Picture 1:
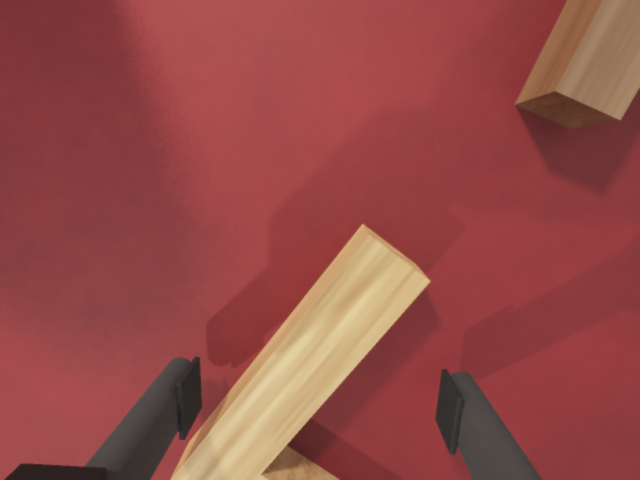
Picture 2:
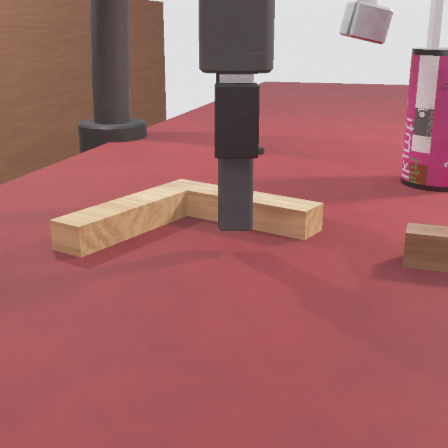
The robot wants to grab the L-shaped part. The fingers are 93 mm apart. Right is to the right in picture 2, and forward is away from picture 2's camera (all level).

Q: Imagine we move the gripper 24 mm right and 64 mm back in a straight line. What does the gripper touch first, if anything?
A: The L-shaped part
